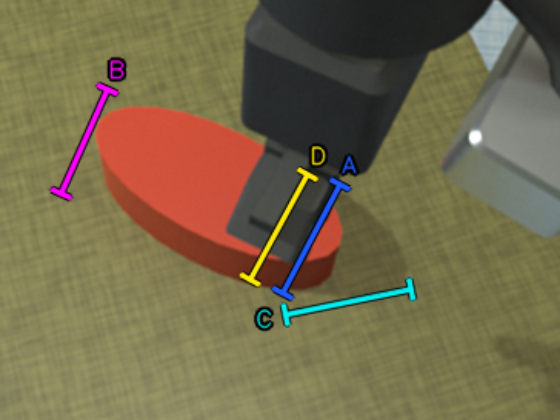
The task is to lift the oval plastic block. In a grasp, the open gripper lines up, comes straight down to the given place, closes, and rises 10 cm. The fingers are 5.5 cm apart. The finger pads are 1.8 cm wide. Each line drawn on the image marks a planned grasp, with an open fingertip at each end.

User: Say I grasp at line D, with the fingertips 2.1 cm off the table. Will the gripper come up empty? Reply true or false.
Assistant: false
